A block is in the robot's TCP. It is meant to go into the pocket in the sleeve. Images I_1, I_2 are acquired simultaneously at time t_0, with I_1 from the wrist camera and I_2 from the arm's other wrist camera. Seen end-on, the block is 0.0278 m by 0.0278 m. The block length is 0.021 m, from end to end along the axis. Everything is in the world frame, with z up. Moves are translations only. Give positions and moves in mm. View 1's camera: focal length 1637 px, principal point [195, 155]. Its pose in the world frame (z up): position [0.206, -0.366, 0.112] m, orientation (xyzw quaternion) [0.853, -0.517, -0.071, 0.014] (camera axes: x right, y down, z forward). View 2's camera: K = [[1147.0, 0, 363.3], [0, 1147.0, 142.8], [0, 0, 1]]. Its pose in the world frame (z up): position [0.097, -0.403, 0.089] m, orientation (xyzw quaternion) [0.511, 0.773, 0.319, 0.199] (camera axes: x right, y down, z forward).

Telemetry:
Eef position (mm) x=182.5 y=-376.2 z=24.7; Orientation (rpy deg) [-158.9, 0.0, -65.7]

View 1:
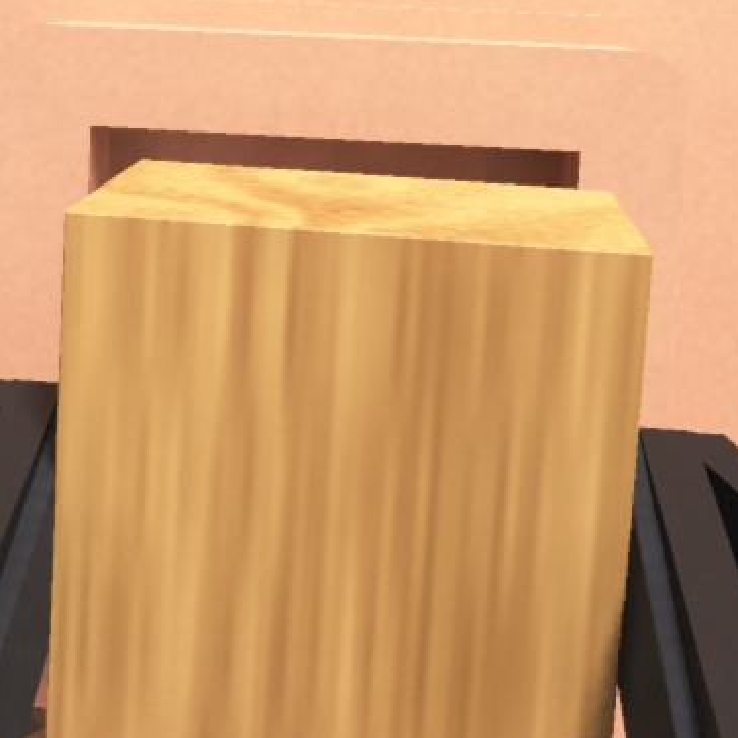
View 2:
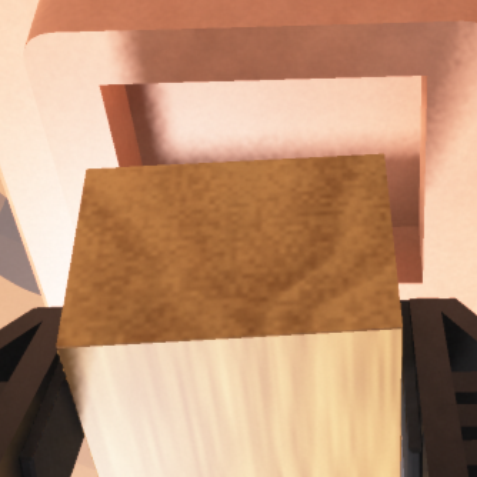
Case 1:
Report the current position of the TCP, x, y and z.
x=182.5 y=-376.2 z=24.7
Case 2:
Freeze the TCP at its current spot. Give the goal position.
x=182.5 y=-376.2 z=24.7
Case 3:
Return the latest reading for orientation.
[-158.9, 0.0, -65.7]
